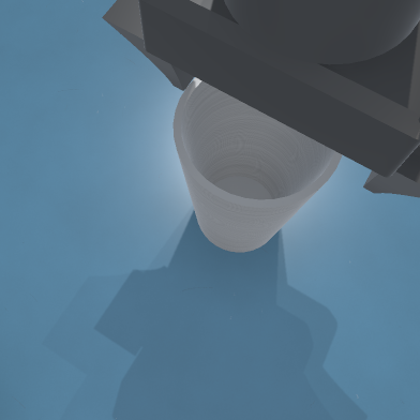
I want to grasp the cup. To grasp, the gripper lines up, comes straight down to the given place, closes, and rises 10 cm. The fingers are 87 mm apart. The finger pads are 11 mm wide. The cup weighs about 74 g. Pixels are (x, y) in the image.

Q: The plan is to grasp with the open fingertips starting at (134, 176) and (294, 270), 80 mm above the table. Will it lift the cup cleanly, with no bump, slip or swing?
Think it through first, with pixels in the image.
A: Way in: clear.
The fingers overlap it by 30 mm from their tips.
They meet a corner or a slope.
That's too steep for friction to hold.
Answer: No.
